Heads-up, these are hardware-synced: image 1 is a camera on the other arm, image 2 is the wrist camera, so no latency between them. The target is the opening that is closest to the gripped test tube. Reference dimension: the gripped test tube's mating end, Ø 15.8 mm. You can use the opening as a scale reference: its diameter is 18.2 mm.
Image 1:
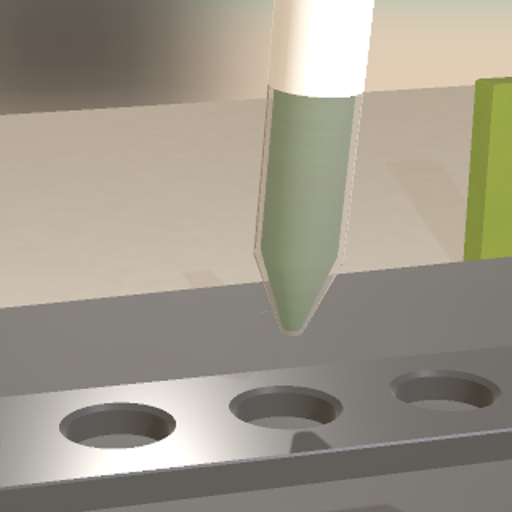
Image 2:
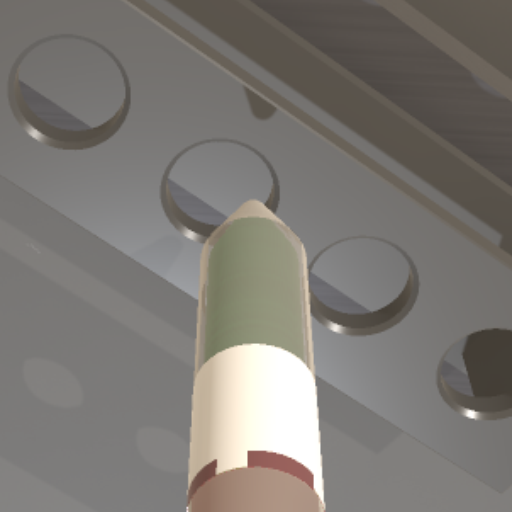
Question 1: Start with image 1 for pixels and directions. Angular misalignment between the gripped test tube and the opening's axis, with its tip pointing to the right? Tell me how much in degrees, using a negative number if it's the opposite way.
-4
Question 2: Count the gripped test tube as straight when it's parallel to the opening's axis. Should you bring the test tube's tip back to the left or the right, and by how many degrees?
The right, 4°
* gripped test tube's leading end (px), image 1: [291, 331]
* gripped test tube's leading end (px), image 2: [253, 210]
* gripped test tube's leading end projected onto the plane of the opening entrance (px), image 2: [252, 177]
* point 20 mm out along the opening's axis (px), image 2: [218, 251]
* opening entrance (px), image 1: [285, 406]
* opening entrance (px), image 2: [219, 193]
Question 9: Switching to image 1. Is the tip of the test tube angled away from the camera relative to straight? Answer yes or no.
yes
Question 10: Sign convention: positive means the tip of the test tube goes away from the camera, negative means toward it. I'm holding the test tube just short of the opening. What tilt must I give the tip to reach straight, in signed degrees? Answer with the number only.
-3
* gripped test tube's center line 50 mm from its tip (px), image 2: [254, 424]
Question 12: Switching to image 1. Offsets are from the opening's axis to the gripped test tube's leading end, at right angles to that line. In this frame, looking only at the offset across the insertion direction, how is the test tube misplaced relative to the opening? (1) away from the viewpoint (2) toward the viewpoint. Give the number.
1
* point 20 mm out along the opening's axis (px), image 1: [288, 299]
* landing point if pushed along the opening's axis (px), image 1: [289, 393]
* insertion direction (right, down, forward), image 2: [0.04, -0.46, 0.89]
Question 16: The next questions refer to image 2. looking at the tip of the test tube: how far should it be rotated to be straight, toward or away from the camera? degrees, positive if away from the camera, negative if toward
+5°
